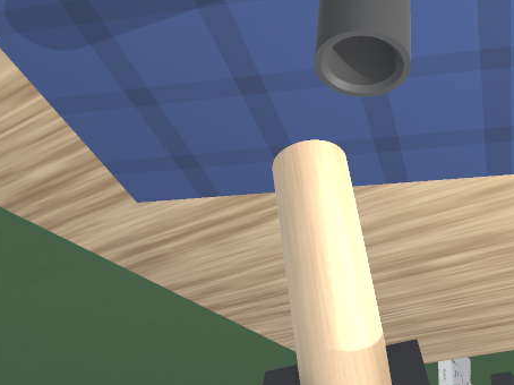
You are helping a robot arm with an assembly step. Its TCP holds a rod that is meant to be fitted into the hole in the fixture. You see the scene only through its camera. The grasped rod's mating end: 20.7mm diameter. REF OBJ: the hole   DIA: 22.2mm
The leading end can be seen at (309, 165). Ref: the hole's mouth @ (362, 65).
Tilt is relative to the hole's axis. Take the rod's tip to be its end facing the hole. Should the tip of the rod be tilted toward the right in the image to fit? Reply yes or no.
yes
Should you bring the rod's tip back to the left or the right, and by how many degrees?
The right, 11.3°
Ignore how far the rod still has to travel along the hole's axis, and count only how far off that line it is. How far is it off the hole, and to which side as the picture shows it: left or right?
14 mm to the left
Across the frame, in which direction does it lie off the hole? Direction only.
left
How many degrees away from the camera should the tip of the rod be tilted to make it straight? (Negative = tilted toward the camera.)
-5.6°
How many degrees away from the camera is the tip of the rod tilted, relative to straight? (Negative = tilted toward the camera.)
5.6°
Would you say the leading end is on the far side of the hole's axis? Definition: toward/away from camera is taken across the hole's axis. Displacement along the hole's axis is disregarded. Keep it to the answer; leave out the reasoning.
No
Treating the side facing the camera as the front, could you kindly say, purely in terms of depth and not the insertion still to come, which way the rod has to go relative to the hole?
Toward the back
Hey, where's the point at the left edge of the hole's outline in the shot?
(326, 63)
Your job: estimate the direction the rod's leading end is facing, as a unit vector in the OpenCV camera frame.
[-0.15, -0.81, 0.57]
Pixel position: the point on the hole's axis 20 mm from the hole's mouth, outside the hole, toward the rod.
(360, 117)
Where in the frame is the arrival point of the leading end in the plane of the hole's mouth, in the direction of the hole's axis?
(318, 56)
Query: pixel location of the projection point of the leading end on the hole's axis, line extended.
(358, 173)
